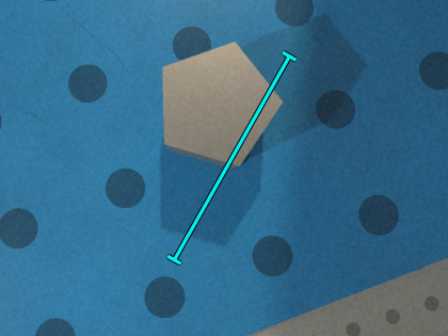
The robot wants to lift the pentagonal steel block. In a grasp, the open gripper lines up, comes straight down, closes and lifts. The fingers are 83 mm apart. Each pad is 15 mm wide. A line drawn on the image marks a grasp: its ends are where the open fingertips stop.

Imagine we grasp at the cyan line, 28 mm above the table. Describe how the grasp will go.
It's held firmly, and lifts cleanly.
